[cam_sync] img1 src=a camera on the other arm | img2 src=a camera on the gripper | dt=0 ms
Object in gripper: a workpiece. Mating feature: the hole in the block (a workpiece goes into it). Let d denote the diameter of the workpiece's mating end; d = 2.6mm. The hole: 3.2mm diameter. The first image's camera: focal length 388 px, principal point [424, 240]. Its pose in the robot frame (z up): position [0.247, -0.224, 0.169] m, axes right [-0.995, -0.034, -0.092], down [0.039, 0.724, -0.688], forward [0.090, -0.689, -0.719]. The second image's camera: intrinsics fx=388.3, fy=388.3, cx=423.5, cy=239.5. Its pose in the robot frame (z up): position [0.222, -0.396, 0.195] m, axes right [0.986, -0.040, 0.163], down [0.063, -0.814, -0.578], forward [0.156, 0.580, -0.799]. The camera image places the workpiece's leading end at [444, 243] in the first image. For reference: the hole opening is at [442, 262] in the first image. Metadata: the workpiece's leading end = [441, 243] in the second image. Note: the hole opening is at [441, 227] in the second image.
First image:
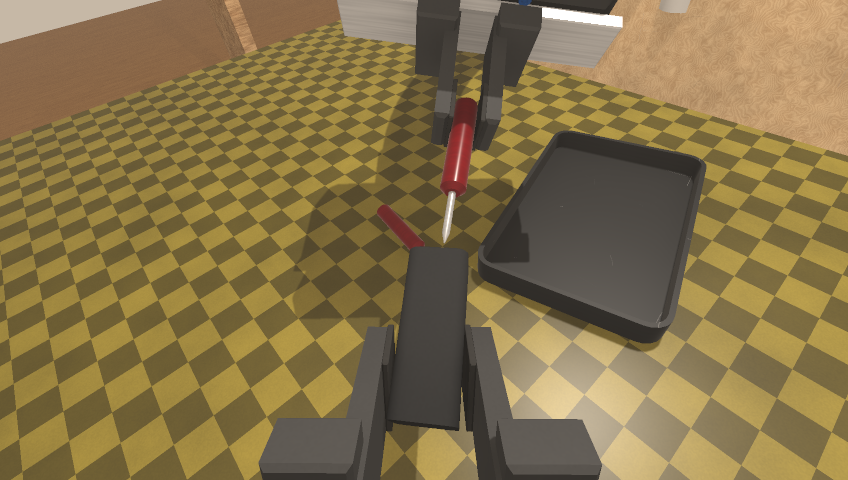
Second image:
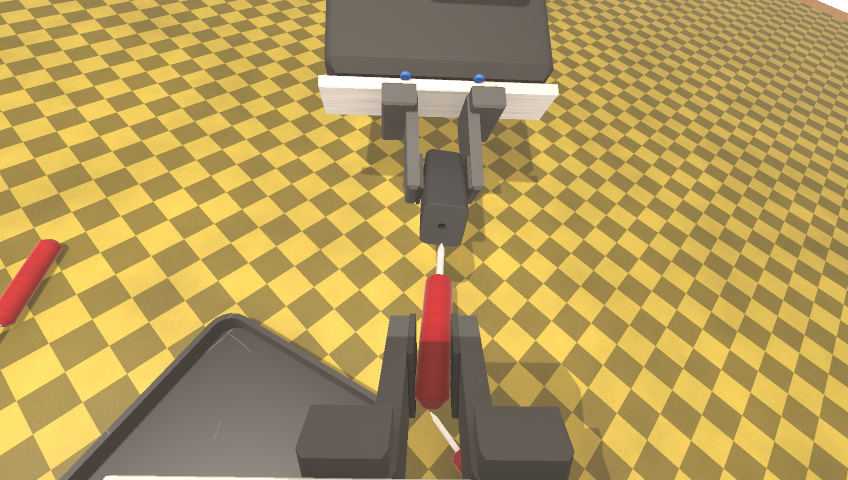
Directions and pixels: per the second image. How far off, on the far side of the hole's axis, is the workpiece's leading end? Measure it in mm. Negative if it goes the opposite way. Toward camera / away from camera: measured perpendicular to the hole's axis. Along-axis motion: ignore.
+2
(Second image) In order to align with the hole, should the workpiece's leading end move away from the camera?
no
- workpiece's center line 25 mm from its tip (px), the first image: [454, 182]
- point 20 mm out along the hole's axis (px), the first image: [447, 208]
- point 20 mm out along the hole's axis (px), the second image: [442, 260]
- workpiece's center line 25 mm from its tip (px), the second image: [438, 290]
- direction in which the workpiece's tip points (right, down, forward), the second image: [0.08, -0.63, 0.78]
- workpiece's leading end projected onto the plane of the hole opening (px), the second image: [441, 230]
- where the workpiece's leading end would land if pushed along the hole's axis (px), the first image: [442, 264]
